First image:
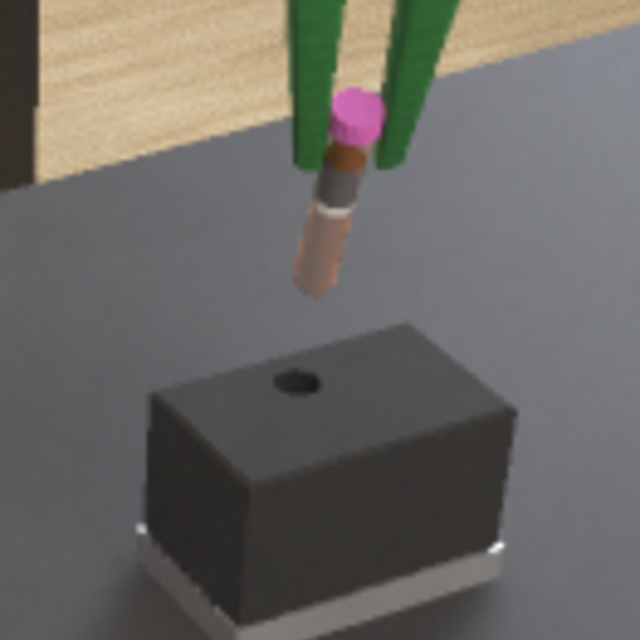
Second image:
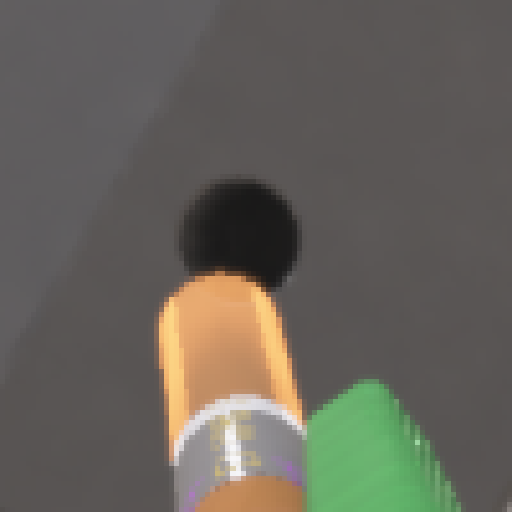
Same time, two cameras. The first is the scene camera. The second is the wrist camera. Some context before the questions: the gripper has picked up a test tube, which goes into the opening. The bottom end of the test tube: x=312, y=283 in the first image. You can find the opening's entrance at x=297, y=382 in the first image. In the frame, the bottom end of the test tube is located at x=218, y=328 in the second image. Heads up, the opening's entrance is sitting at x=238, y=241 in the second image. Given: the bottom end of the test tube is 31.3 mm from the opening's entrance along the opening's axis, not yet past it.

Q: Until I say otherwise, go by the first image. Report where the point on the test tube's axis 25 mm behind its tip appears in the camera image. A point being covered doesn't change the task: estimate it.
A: x=331, y=210
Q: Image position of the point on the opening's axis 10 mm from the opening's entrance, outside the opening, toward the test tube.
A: x=300, y=346
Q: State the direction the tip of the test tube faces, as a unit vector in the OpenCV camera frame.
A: [-0.10, 0.54, 0.84]
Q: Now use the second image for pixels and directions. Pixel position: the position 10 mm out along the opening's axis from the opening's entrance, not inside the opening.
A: x=218, y=246
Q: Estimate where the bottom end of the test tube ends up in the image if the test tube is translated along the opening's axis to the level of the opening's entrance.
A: x=281, y=303
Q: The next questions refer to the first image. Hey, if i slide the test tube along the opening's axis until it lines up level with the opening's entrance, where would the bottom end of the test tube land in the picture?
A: x=301, y=397
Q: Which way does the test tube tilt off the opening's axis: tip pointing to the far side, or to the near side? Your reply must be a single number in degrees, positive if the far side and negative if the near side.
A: 19
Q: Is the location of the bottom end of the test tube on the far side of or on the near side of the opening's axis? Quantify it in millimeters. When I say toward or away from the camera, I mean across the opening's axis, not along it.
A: 7 mm to the near side
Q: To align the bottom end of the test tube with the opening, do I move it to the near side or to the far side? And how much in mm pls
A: 7 mm to the far side
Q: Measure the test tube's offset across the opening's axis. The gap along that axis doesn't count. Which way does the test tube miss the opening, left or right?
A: right
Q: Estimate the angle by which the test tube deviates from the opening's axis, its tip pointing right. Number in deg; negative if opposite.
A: -6
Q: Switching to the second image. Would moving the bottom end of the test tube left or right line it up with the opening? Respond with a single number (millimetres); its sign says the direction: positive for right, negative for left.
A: -4
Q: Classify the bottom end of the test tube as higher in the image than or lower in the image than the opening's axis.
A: Lower
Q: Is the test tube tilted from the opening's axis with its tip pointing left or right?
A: Left
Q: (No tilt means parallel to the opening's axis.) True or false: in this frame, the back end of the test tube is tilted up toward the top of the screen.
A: False
